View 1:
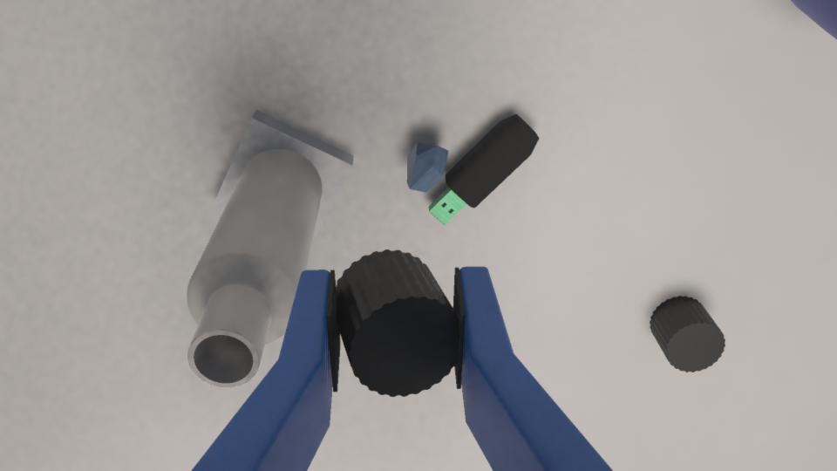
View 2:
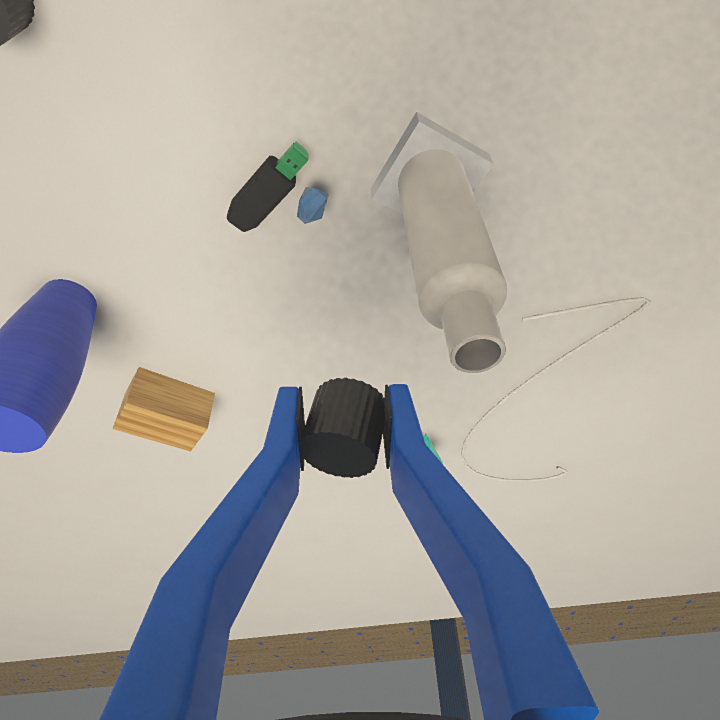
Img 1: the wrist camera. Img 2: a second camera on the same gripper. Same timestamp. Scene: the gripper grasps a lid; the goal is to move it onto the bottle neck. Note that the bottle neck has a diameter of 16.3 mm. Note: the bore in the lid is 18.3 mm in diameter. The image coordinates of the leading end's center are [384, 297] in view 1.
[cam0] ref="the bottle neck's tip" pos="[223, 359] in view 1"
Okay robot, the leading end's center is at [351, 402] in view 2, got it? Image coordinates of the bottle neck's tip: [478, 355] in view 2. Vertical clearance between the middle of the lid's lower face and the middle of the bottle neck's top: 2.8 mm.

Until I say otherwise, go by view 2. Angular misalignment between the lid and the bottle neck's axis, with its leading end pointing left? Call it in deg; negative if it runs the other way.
-13

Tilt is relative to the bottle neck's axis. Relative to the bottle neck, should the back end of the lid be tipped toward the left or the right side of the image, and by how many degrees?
Toward the right side, 13 degrees

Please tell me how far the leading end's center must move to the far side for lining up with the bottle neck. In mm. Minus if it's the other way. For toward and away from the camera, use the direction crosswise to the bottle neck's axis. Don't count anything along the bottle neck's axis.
-10

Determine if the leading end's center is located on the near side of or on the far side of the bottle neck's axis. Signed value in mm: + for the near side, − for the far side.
-10
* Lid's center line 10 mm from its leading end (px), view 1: [395, 321]
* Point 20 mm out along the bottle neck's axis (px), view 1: [203, 417]
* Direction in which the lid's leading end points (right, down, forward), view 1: [-0.26, -0.42, 0.87]
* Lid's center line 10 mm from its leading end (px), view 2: [344, 428]
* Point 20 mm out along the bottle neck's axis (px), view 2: [492, 410]
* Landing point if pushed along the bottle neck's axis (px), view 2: [351, 395]
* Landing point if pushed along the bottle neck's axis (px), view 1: [384, 290]
